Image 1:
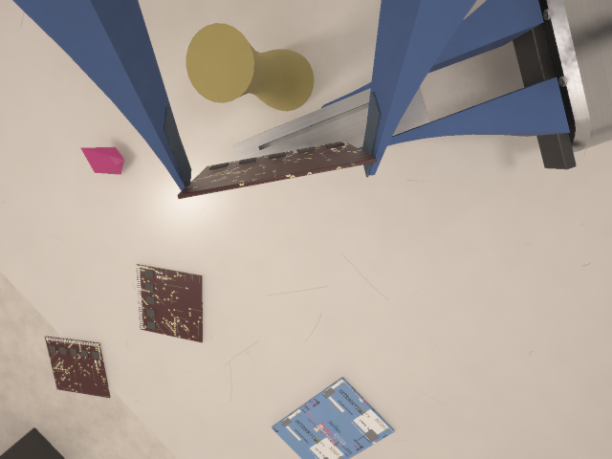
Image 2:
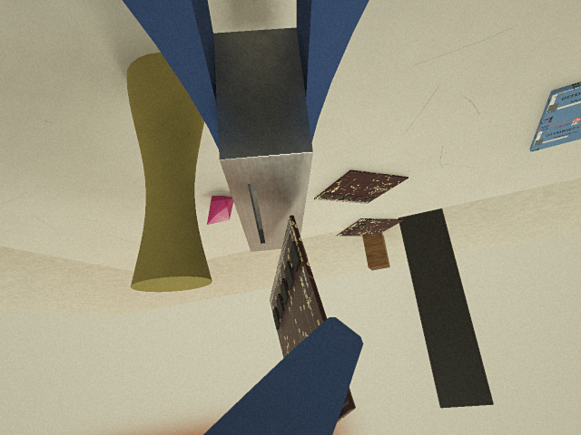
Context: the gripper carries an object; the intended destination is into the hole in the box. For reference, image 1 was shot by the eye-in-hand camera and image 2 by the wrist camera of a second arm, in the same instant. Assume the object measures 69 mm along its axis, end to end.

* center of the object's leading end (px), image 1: [275, 154]
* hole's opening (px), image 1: [318, 124]
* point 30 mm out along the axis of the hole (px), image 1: [303, 125]
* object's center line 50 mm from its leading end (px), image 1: [277, 170]
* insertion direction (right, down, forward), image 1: [0.25, -0.26, 0.93]
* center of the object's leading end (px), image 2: [279, 263]
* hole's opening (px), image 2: [258, 220]
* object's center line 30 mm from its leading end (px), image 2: [296, 326]
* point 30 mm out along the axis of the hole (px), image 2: [264, 295]
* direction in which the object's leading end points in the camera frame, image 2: [-0.24, -0.79, 0.57]
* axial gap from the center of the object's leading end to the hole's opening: 13.6 mm
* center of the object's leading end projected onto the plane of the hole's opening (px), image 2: [276, 234]
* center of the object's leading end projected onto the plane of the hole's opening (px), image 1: [283, 152]
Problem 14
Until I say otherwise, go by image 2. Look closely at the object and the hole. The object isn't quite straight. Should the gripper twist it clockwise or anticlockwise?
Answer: anticlockwise
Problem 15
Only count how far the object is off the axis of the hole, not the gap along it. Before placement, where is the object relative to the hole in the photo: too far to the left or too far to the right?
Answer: It's too far to the right.
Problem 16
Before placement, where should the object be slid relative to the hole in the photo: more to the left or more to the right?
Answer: It should be slid more to the left.
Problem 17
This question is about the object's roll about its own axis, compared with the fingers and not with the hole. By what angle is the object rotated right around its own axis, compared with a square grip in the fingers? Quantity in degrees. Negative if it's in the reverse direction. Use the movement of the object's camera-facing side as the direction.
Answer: -6
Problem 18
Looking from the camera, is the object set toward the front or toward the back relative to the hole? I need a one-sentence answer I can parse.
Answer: It is set toward the back.
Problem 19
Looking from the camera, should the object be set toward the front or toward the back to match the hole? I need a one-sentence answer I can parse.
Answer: It should be set toward the front.
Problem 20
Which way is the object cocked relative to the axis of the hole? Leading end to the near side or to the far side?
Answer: far side
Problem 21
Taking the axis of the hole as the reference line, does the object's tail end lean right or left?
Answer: right
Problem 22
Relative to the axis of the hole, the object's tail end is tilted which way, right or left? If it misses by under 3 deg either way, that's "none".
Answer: right
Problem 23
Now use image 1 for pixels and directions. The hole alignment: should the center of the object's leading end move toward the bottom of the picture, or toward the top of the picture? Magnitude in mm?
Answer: up, 11.2 mm
